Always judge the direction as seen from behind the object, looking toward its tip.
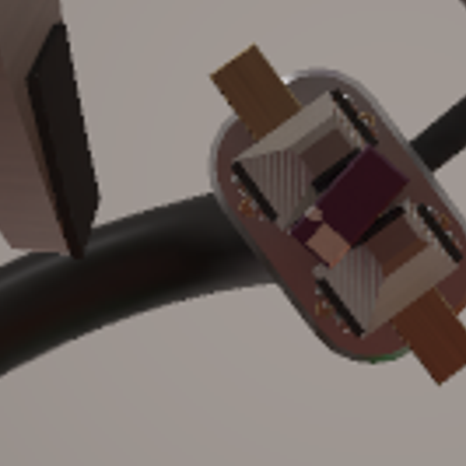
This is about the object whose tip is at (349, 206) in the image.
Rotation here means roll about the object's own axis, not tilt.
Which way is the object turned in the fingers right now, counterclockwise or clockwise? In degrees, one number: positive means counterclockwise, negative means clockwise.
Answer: -12

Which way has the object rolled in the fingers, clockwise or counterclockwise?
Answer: Clockwise
